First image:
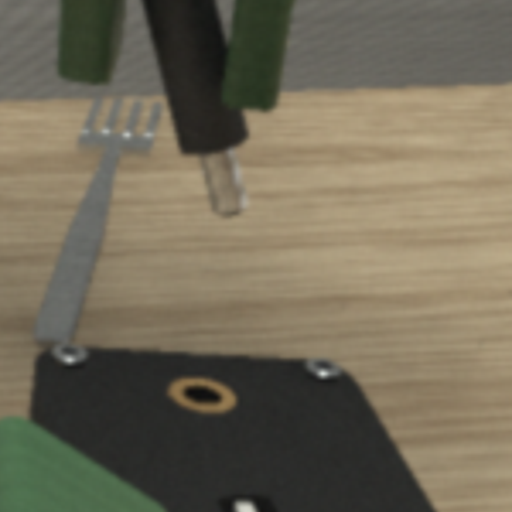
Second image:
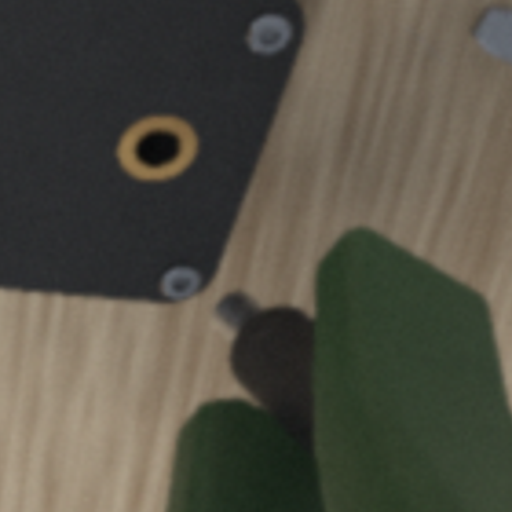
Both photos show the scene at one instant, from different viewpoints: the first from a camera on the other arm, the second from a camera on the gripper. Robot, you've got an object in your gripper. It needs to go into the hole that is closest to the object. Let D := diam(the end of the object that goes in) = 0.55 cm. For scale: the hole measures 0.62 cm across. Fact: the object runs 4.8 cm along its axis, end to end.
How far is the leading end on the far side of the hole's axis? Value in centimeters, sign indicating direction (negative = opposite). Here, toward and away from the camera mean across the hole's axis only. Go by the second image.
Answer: 0.27
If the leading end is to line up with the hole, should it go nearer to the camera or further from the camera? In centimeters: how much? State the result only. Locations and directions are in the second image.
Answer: nearer, 0.27 cm
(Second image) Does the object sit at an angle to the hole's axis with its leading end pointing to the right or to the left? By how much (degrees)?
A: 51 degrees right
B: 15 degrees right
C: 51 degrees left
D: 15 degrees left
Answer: D
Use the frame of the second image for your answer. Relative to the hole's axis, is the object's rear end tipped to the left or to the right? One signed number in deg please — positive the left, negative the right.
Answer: -15
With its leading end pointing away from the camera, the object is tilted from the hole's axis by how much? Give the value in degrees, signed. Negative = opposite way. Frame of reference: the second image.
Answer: 15
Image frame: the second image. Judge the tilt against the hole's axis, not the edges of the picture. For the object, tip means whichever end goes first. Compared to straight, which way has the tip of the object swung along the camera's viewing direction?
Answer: Away from the camera
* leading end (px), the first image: (231, 211)
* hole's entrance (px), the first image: (202, 395)
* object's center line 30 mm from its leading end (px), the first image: (184, 21)
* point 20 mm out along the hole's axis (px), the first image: (219, 275)
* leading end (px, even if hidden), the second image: (232, 310)
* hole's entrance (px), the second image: (157, 148)
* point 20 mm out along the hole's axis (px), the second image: (191, 249)
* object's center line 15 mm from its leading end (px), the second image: (291, 365)
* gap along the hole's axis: 2.90 cm
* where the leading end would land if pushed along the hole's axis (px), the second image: (178, 159)
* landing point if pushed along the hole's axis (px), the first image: (206, 385)
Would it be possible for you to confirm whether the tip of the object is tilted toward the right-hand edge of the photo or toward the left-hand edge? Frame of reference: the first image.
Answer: It is tilted toward the right-hand edge.
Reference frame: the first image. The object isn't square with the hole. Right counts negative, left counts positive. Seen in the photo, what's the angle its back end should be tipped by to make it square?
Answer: -21°
